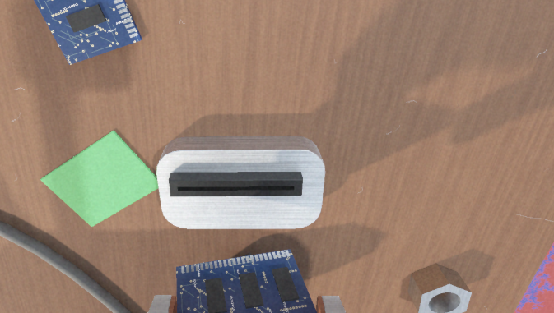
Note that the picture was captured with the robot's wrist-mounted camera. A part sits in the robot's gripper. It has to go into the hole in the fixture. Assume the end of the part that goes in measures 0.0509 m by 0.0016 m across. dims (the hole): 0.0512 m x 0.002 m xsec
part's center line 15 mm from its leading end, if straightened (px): [233, 288]
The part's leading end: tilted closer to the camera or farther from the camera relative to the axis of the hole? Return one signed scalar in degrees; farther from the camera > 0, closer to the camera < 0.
0
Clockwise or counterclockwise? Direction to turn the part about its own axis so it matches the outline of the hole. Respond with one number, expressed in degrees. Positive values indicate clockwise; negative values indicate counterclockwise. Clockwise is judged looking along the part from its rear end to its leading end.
0
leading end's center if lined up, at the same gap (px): [235, 207]
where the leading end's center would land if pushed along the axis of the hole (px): [235, 237]
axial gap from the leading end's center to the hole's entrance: 1.3 cm
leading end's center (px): [234, 258]
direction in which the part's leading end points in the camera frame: [-0.17, -0.41, 0.90]
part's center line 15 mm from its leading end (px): [241, 288]
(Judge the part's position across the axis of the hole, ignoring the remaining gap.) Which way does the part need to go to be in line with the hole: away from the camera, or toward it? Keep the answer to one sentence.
It needs to go toward the camera.
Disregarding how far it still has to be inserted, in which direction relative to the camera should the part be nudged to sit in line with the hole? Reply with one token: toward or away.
toward
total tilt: 11°
